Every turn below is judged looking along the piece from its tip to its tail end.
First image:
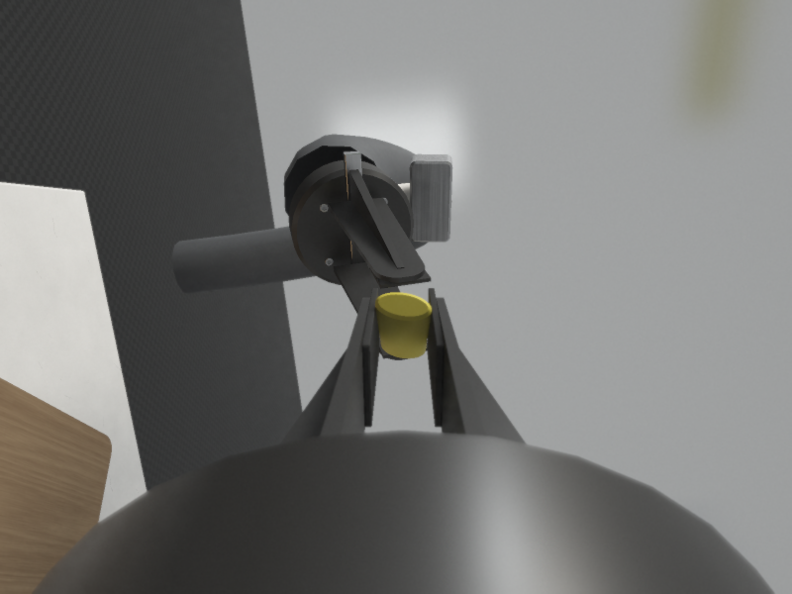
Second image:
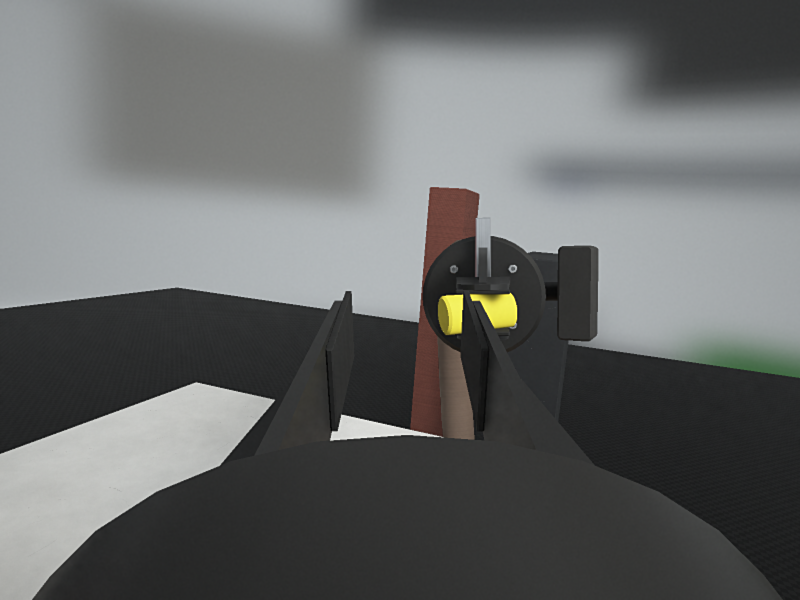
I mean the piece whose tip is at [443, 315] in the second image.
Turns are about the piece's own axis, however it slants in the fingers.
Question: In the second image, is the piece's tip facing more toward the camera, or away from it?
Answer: toward

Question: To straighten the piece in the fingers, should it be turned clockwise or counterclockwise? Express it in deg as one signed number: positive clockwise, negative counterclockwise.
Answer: 10

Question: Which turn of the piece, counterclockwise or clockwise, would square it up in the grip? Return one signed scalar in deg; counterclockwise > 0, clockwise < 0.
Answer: -10
